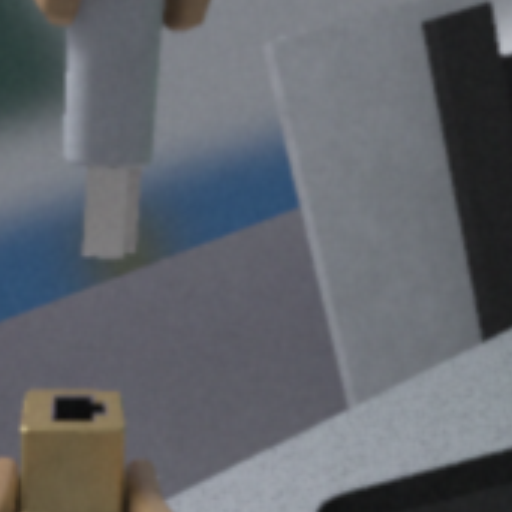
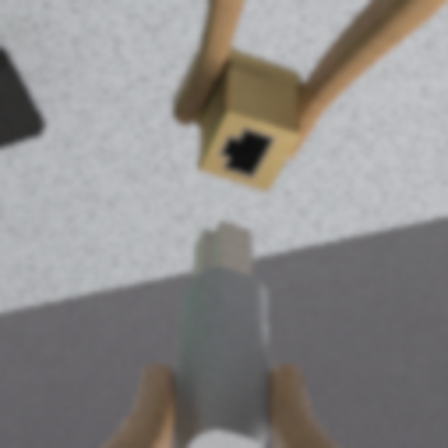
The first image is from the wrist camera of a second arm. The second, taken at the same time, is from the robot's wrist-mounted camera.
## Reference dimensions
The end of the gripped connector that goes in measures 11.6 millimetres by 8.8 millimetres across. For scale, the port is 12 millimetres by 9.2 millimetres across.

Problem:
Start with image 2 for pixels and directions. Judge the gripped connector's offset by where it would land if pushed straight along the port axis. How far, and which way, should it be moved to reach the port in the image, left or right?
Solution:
5.3 mm right

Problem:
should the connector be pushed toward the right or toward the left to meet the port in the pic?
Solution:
toward the right

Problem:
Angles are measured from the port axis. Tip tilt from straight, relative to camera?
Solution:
4° away from the camera.

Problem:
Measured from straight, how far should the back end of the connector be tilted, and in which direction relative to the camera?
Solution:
4°, away from the camera
